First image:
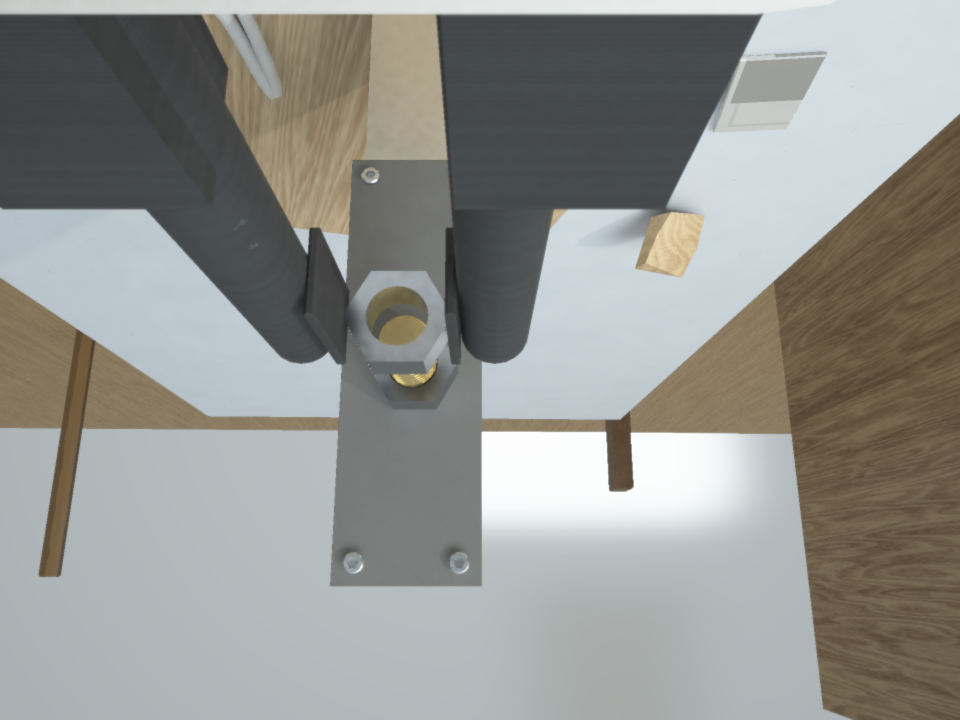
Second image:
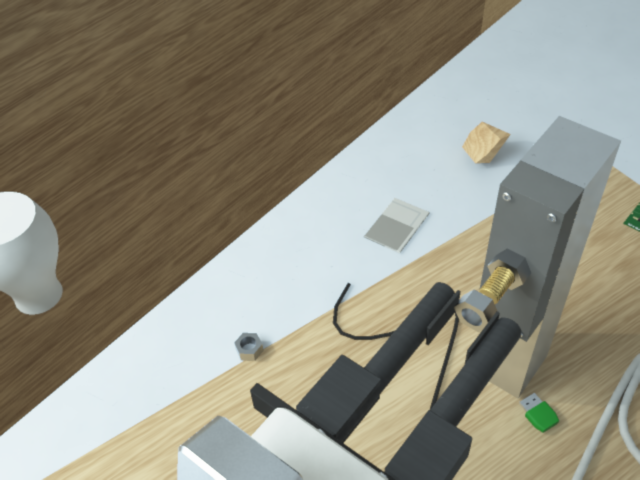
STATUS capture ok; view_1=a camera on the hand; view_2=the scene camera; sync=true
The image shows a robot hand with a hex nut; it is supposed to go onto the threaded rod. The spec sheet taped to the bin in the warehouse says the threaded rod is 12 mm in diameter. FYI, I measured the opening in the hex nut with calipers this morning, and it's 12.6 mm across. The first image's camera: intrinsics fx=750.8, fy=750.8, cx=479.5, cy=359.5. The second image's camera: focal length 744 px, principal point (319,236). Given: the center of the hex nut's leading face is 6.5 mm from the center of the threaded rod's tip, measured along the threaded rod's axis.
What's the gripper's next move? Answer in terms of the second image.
It's lined up and straight, so slide it straight on.
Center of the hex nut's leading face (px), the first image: (402,331)
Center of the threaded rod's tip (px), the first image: (404,339)
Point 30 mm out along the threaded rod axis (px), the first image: (388,290)
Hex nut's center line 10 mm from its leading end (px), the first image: (397,315)
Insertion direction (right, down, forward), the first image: [0.00, 0.28, 0.96]
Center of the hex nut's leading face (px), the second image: (481,304)
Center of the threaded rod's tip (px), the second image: (487,297)
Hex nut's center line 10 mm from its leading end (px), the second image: (471,316)
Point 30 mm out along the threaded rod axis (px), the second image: (458,334)
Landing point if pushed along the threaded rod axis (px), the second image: (487,296)
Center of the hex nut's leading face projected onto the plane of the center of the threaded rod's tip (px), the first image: (404,340)
